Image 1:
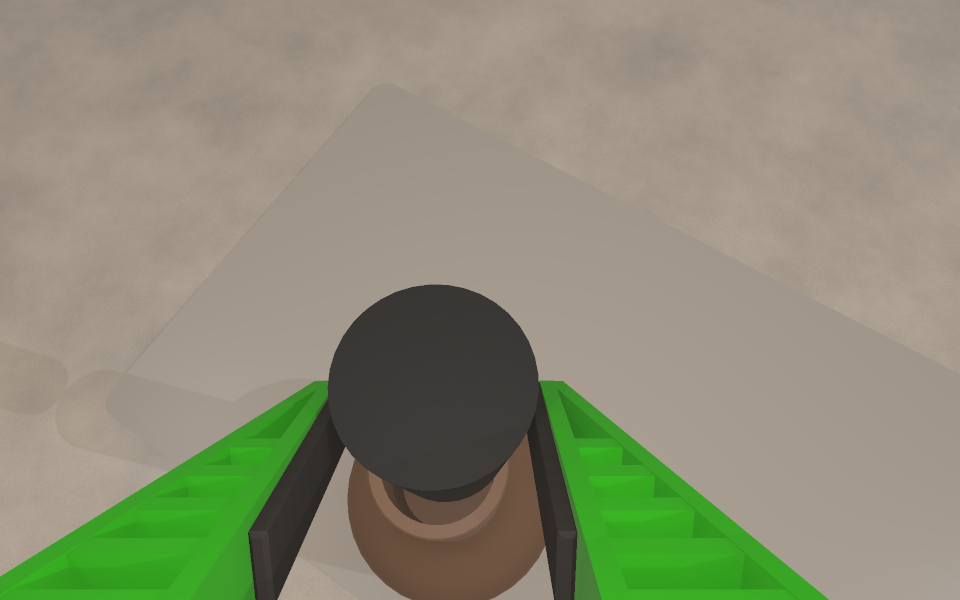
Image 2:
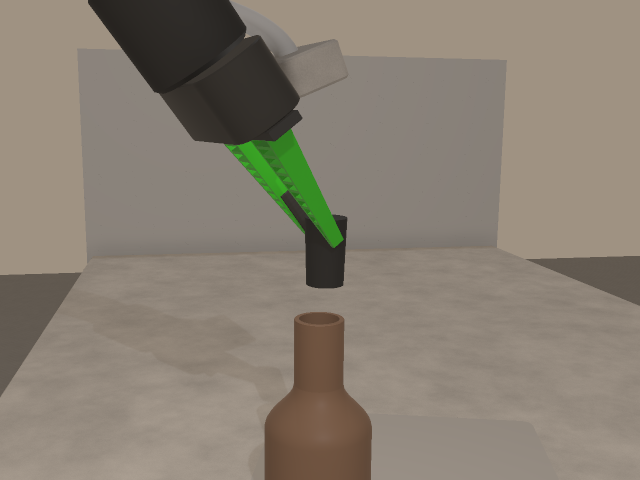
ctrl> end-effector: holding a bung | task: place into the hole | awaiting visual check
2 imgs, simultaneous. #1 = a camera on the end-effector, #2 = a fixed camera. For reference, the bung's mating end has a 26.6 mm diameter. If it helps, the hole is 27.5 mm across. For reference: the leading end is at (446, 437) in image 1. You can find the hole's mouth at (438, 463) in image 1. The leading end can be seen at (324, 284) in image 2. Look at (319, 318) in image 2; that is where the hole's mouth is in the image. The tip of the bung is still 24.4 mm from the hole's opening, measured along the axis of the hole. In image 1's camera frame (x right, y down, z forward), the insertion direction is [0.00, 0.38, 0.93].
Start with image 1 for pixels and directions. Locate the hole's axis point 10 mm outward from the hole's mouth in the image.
(435, 458)

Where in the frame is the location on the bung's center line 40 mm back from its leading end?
(435, 389)

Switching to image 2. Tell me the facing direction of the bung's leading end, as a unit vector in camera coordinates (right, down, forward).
[-0.02, 0.98, 0.18]

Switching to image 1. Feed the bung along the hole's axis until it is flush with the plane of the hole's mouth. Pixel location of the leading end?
(451, 454)

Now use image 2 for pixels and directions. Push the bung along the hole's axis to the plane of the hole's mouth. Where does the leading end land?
(324, 319)

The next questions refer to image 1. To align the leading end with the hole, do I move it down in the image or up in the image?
Down

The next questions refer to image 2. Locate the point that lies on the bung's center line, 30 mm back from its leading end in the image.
(325, 239)

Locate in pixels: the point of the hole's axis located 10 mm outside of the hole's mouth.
(319, 304)

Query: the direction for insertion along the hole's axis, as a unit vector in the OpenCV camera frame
[-0.01, 0.99, 0.17]

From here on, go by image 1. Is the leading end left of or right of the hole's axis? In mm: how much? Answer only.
Right, 3.1 mm

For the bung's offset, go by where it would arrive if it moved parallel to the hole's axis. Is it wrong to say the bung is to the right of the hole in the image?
No

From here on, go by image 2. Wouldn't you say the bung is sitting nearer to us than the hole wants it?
Yes

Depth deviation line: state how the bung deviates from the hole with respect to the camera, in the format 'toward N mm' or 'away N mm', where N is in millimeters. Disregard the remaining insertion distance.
toward 1.7 mm
